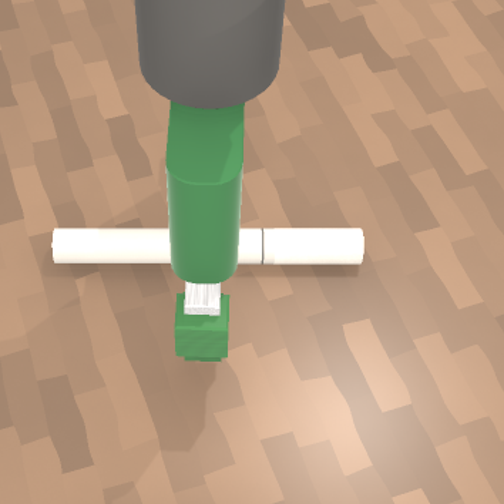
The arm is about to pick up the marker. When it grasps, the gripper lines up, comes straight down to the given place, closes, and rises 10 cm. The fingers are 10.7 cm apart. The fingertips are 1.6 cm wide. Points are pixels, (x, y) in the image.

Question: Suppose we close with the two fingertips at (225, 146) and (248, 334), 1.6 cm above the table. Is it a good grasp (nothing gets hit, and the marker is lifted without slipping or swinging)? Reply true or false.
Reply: false
